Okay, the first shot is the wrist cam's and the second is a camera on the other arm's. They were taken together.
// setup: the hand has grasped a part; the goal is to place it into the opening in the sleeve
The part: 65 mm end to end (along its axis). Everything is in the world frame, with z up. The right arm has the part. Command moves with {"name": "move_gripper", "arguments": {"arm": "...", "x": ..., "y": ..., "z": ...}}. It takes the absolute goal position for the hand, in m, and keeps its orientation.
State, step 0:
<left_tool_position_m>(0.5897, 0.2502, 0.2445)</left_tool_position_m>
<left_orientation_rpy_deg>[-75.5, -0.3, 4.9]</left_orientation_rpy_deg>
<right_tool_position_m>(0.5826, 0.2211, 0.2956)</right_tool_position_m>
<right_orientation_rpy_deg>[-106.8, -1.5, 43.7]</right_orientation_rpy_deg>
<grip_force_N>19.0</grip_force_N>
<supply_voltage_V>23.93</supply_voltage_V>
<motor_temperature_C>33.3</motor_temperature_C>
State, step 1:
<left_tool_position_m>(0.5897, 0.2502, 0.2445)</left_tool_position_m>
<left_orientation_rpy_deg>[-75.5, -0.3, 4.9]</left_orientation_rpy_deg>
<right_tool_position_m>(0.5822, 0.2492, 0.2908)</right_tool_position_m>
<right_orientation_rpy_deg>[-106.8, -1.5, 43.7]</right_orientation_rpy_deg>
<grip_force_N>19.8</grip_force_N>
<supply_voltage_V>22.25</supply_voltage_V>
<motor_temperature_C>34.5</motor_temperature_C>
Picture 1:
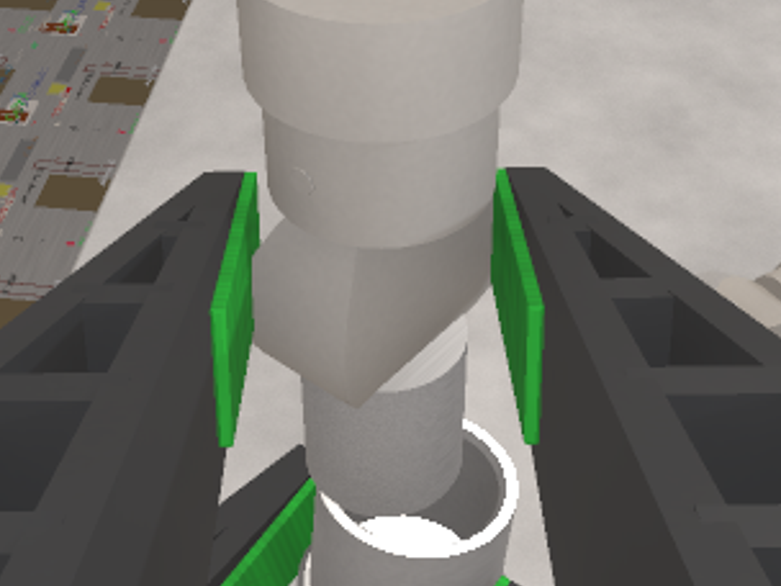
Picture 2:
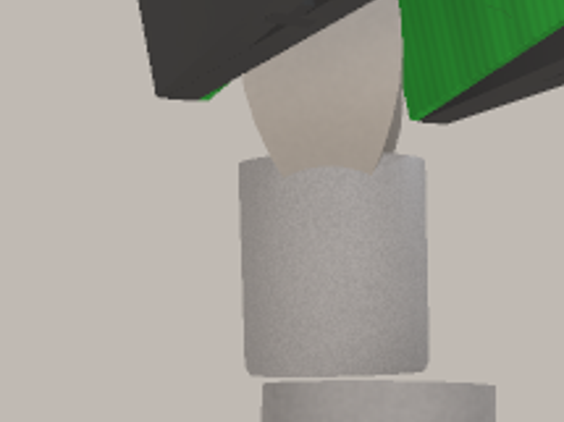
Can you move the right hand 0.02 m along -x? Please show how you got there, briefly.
Now at (0.5822, 0.2492, 0.2908)
Move by (-0.0200, 0.0000, 0.0000)
x: 0.5822 - 0.0200 = 0.5622
y: 0.2492 + 0.0000 = 0.2492
z: 0.2908 + 0.0000 = 0.2908
Answer: {"name": "move_gripper", "arguments": {"arm": "right", "x": 0.5622, "y": 0.2492, "z": 0.2908}}
